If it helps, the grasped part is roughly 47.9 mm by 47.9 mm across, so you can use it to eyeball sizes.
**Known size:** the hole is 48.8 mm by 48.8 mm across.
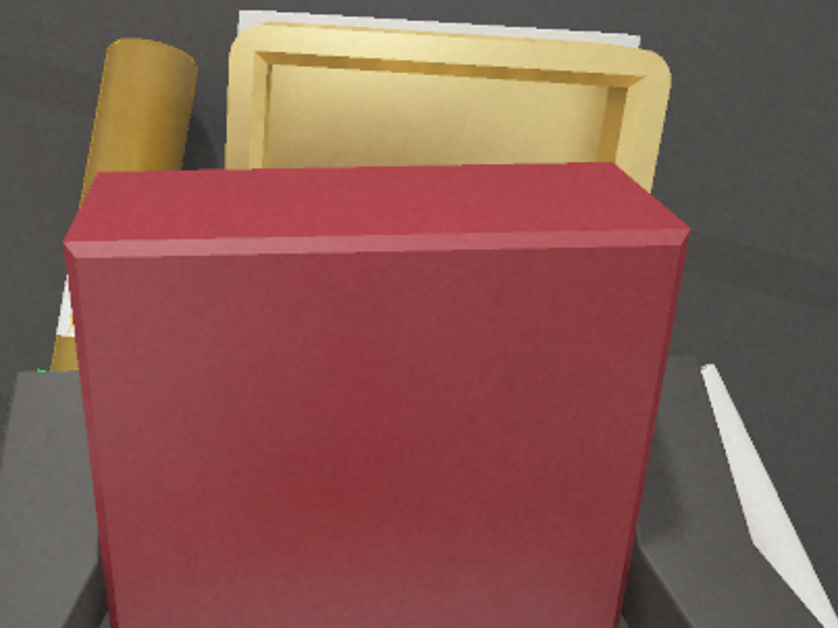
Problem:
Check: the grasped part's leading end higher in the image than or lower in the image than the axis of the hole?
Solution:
lower
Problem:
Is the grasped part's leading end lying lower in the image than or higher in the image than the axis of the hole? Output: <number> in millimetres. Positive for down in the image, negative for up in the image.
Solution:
4.2
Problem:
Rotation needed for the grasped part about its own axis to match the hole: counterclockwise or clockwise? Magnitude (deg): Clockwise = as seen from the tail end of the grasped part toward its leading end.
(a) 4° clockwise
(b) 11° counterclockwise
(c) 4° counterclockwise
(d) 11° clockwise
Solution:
a
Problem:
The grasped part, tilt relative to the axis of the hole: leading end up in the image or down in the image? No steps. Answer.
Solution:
up
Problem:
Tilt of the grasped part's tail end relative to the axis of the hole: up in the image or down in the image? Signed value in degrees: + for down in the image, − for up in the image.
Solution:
7
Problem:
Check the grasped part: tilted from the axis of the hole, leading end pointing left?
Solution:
yes
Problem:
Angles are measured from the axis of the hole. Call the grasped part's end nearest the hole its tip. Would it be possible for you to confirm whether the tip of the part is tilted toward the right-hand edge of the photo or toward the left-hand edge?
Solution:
It is tilted toward the left-hand edge.
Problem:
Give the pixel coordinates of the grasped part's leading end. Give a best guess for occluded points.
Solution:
(351, 389)
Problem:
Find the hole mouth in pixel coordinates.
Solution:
(428, 255)
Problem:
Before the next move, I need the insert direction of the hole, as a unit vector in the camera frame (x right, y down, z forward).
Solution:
[0.05, -0.36, 0.93]
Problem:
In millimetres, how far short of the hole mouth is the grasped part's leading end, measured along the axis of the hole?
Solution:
Unclear when looking along the axis: probably 33 to 48 mm. A look from the side would settle it.
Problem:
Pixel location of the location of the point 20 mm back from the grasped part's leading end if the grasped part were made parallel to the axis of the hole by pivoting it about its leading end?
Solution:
(352, 473)
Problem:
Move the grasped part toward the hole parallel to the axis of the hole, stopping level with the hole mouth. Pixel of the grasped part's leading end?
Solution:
(350, 282)
